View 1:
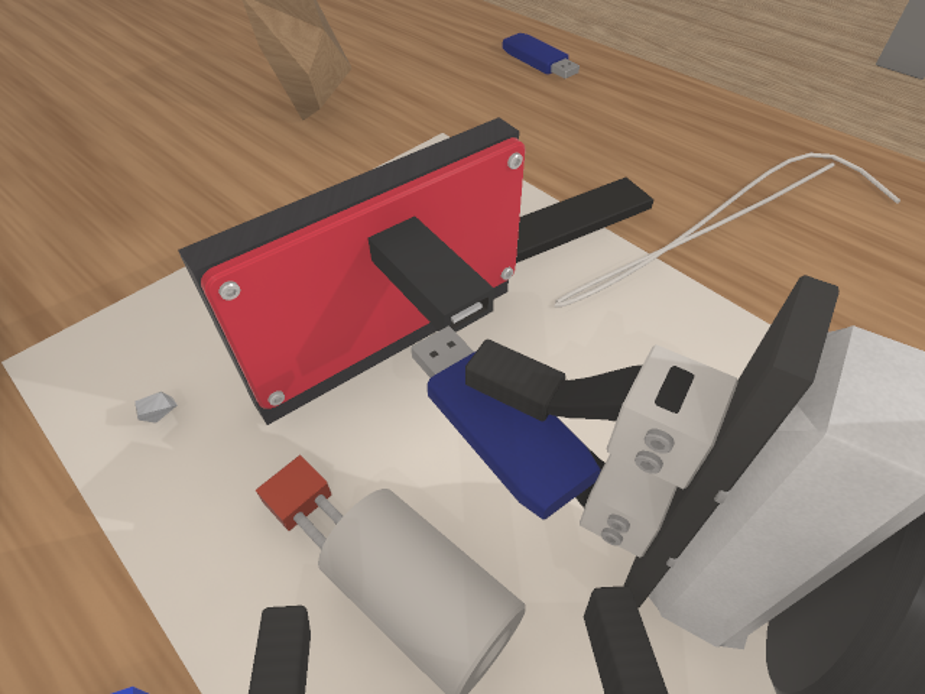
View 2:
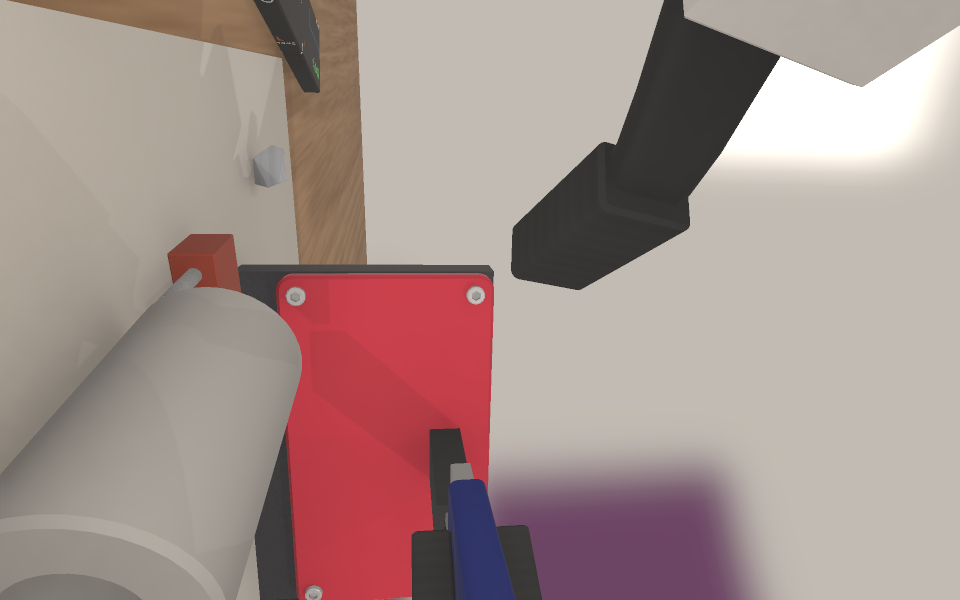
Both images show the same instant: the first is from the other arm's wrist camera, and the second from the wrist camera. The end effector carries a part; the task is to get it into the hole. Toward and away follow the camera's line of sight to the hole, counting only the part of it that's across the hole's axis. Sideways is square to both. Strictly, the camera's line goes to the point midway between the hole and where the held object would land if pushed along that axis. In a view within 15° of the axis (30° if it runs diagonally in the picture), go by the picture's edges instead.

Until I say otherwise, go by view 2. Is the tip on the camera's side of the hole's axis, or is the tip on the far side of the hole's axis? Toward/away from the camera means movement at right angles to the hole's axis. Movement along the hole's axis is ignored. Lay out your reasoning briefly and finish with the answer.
View 2: tip at [460, 486], hole at [455, 535]
View 1: tip at [430, 341], hole at [469, 313]
Let g be the gap along the axis, d the offset away from view 2's camera, and s the offset to the right in view 2
s ≈ 2.7 mm
In view 2 it looks -10.0 mm out along the axis: 0.61 g + 0.8 d - 0.01 s = -10.0
In view 1 it looks 12.3 mm across the axis (down is positive): -0.93 d - 0.36 s = 12.3
Solving: g = 2.4 mm, d = -14.3 mm
=> Camera's side
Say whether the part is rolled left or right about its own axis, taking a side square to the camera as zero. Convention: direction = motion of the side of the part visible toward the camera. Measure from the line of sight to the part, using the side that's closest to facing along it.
Right
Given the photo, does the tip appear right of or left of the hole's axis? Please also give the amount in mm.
Right, 2.7 mm
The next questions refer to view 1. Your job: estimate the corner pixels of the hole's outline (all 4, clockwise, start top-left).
[450, 317], [488, 296], [487, 309], [450, 330]
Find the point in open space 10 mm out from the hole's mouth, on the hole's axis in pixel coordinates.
[492, 335]
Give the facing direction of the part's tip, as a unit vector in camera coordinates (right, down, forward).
[-0.59, -0.62, 0.51]
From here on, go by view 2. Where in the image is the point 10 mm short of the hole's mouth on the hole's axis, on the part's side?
[459, 564]
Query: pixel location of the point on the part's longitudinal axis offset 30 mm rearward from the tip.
[477, 581]
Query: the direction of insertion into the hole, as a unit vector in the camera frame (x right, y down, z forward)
[-0.13, -0.25, 0.96]
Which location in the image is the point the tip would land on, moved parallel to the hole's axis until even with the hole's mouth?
[459, 481]
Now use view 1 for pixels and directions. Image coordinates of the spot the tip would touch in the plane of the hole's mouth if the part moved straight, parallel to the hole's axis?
[425, 336]
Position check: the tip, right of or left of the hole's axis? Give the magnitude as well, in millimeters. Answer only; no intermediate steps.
Left, 12.6 mm
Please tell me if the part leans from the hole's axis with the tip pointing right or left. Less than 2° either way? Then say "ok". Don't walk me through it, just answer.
ok
